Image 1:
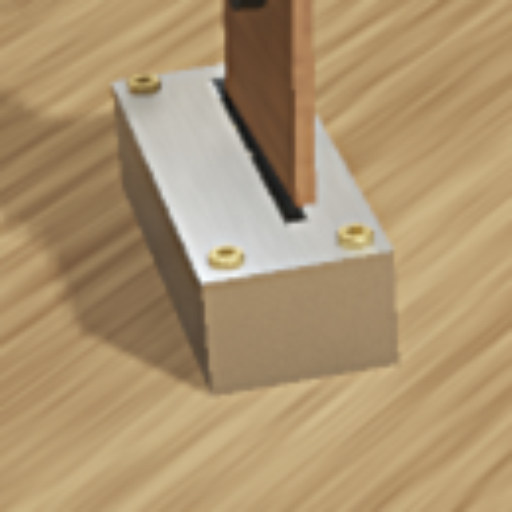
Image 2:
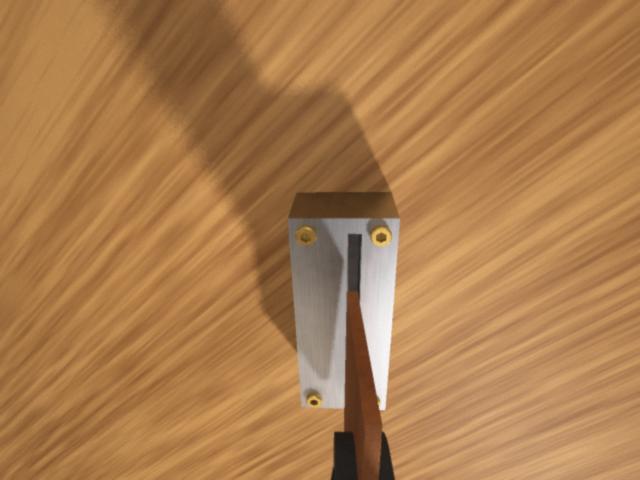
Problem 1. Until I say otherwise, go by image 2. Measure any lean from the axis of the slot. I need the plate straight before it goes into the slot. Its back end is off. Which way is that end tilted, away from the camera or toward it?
Toward the camera.

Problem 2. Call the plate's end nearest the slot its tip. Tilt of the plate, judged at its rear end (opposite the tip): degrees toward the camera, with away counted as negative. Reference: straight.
5°

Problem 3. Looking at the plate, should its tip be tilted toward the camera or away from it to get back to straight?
toward

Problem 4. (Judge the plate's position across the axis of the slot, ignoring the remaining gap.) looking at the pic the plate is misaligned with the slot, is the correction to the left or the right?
to the right

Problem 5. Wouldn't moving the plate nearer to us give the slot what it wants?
Yes

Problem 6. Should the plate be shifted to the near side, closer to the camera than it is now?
Yes

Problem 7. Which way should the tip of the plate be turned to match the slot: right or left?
Right
